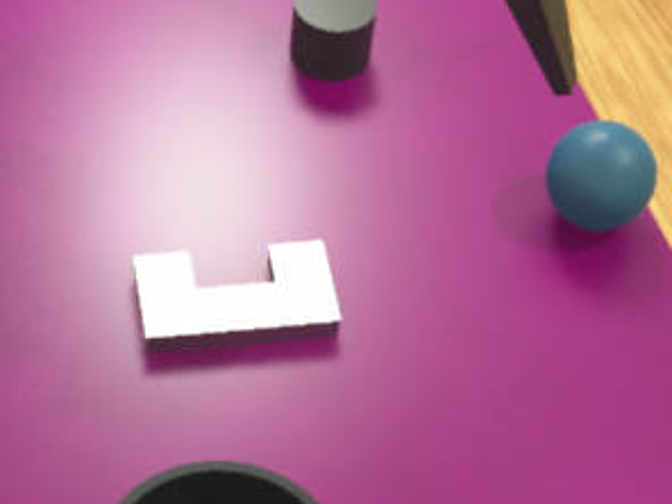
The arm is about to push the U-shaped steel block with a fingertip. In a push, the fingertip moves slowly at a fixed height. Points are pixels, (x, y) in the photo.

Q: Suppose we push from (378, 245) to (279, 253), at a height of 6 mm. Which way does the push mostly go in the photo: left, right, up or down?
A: left

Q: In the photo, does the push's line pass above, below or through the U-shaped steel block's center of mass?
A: Above it

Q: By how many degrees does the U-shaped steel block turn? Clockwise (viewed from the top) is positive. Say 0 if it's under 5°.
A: -16
